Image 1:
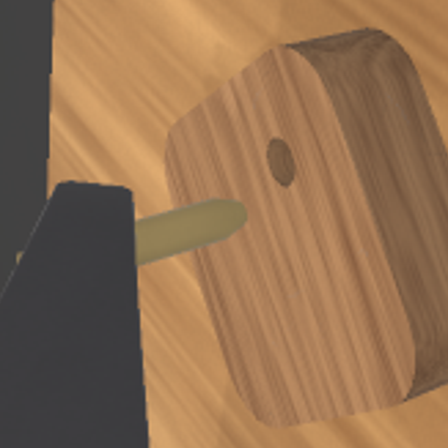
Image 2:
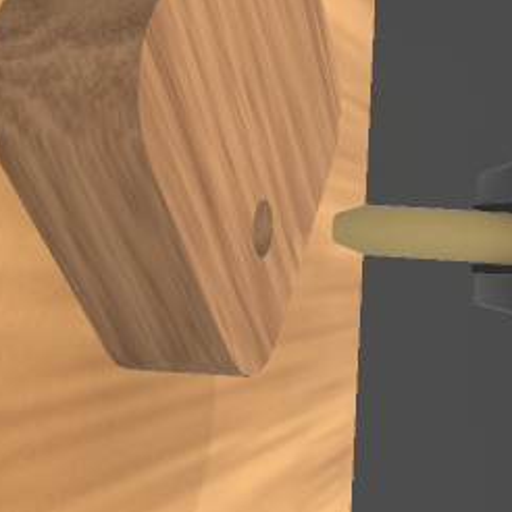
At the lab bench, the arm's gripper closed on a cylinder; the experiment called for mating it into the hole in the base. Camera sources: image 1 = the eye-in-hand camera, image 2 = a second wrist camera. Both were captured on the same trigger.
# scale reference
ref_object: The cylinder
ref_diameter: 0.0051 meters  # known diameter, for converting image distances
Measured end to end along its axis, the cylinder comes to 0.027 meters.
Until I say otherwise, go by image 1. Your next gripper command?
Swing the cylinder's tail end 3° to the far side, pivoting on its tip. Shift the cylinder 0.46 cm toward the top of the picture and 0.47 cm to the far side. Then push it straight in.
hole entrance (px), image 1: (280, 162)
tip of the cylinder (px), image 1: (239, 212)
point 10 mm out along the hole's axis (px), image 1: (211, 180)
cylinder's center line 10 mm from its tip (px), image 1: (166, 234)
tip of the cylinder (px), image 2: (336, 227)
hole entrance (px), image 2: (263, 228)
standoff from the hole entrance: 0.99 cm
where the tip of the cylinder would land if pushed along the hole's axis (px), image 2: (241, 223)
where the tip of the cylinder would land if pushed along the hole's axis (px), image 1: (310, 193)
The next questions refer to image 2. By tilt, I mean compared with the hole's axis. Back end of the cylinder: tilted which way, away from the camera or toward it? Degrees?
Toward the camera, 3°
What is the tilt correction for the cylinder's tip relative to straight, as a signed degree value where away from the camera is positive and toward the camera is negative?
-3°
